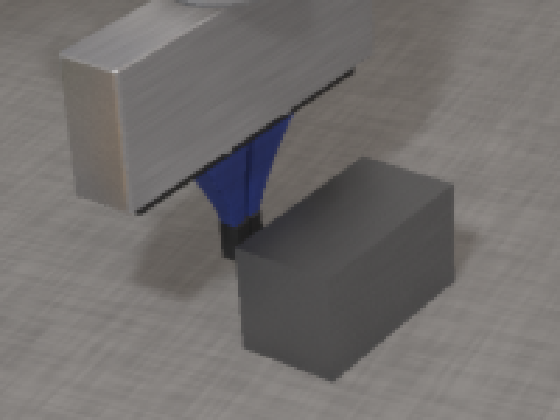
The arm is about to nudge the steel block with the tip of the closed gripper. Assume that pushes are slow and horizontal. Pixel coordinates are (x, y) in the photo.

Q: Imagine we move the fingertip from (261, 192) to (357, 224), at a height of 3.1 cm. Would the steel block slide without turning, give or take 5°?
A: No
